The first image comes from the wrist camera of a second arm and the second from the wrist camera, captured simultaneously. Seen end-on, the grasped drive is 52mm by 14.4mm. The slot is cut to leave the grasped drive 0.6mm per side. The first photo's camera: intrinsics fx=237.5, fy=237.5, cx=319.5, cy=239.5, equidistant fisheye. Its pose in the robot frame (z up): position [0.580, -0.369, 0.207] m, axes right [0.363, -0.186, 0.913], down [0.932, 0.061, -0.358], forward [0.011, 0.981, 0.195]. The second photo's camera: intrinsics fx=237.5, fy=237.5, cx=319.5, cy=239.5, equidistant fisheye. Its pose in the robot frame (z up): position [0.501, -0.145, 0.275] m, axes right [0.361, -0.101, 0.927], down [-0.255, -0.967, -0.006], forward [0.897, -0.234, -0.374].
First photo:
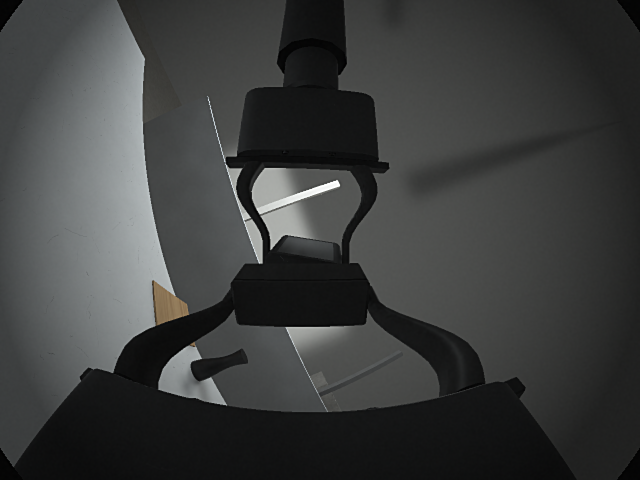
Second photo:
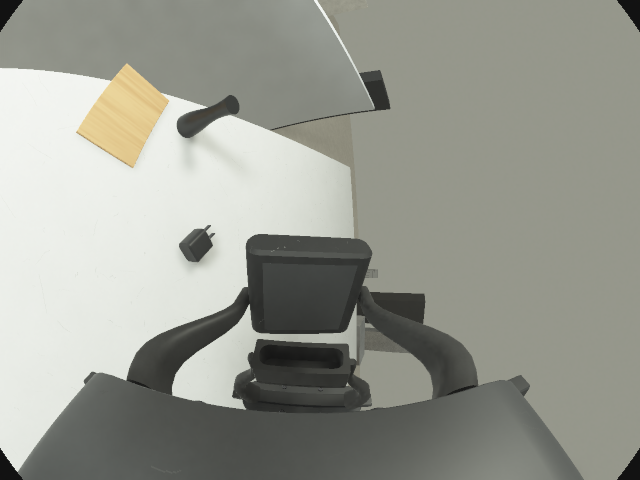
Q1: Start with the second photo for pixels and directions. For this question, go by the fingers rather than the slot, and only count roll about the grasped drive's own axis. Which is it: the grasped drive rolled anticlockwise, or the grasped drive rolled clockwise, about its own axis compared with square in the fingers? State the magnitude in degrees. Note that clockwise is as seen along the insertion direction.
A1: Anticlockwise, 6°
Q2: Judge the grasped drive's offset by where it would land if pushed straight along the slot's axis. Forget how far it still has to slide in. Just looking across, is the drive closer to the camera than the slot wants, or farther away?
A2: farther away
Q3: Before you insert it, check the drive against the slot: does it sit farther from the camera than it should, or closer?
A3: Farther
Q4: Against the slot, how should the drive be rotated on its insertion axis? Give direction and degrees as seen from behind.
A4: Clockwise 8°
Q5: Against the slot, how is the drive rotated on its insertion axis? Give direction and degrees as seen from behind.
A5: Anticlockwise 8°
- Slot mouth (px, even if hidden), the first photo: (301, 284)
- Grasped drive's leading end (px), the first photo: (302, 269)
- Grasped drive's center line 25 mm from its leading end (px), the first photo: (306, 256)
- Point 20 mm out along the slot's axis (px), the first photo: (302, 269)
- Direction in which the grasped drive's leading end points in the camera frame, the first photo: [-0.05, 0.25, -0.97]
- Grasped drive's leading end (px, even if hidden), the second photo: (300, 324)
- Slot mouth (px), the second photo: (301, 357)
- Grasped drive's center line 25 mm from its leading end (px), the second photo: (304, 292)
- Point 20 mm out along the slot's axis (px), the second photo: (300, 339)
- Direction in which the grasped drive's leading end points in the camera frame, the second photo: [-0.13, 0.84, 0.52]
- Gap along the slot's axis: 29.6 mm
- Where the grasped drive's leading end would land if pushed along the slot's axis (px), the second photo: (301, 352)
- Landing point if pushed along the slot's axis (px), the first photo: (301, 289)
